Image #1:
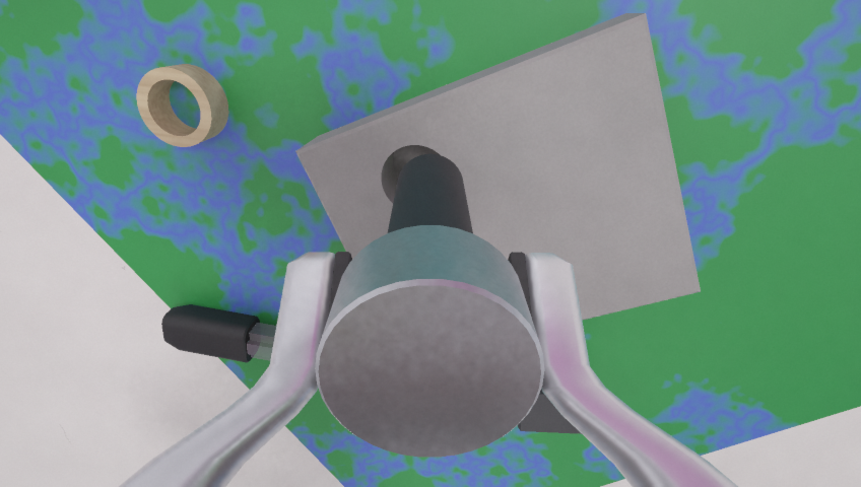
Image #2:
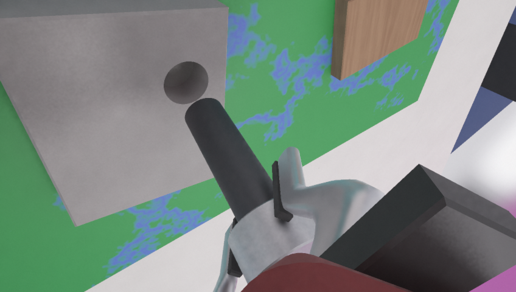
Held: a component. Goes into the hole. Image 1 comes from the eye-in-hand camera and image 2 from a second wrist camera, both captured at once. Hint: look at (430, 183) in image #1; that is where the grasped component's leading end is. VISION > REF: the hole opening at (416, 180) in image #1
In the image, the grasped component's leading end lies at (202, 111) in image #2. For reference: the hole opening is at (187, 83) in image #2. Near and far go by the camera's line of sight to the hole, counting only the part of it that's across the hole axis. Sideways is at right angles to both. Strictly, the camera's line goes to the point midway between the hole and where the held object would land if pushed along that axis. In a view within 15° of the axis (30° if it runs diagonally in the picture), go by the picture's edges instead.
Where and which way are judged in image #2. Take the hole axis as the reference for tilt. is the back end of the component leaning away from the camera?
yes
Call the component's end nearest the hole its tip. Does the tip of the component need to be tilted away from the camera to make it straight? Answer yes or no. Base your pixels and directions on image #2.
yes
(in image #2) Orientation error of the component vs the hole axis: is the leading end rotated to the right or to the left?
Right
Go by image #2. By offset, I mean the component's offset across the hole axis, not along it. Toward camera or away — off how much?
6 mm away from the camera.
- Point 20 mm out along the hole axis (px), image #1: (403, 206)
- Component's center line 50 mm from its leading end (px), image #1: (430, 290)
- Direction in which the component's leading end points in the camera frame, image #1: [0.00, -0.44, 0.90]
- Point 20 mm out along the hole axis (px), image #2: (207, 107)
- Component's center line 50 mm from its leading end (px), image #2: (259, 208)
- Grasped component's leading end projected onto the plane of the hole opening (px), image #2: (190, 96)
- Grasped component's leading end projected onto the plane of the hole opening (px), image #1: (436, 168)
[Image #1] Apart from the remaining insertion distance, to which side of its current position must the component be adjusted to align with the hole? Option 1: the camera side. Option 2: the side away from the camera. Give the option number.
2
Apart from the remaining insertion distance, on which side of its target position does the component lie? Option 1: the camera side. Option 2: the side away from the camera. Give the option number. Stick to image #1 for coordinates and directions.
1
